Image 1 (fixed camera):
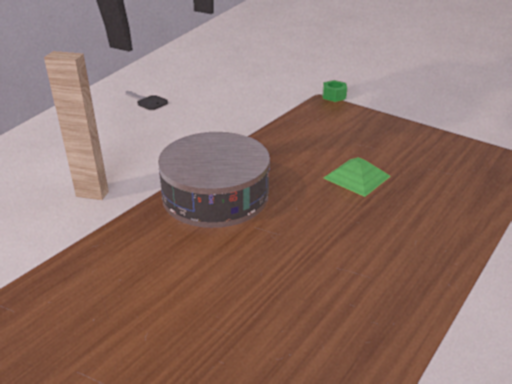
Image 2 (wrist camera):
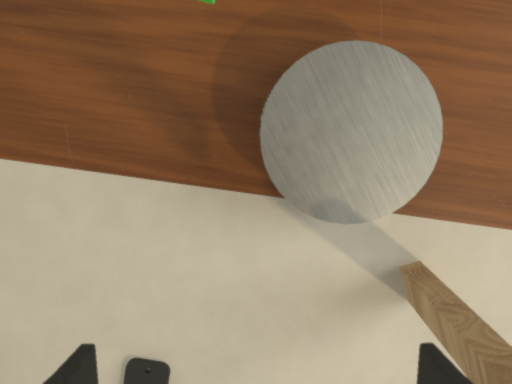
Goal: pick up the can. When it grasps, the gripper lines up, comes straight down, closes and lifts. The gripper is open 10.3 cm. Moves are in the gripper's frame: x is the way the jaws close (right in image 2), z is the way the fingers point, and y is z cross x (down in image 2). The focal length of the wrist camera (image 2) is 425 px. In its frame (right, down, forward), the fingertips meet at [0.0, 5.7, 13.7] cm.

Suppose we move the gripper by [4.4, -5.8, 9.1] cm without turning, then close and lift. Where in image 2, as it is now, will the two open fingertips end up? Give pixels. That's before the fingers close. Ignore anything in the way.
[242, 157] and [446, 157]

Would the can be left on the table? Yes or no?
No
